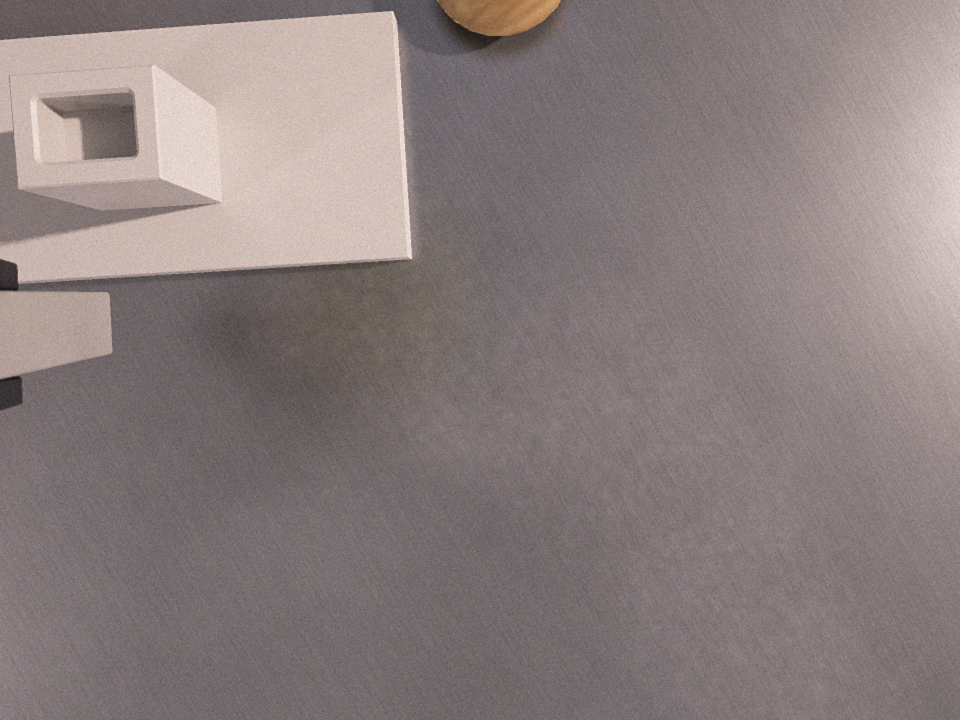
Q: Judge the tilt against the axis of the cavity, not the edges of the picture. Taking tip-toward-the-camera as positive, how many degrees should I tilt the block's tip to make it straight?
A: 8 degrees

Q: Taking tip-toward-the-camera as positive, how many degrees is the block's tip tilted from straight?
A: -8 degrees

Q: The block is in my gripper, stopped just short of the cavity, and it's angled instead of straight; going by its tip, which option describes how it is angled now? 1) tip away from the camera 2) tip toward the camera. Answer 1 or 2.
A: 1

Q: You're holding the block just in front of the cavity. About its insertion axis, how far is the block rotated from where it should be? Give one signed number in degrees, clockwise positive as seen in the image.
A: +2°

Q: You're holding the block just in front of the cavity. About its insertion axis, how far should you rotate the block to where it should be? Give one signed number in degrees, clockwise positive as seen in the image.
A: -2°

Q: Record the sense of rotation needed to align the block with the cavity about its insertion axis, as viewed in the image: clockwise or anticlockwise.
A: anticlockwise

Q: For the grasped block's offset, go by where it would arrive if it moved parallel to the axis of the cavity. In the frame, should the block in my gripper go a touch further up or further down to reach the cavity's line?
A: up

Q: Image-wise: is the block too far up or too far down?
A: Too far down
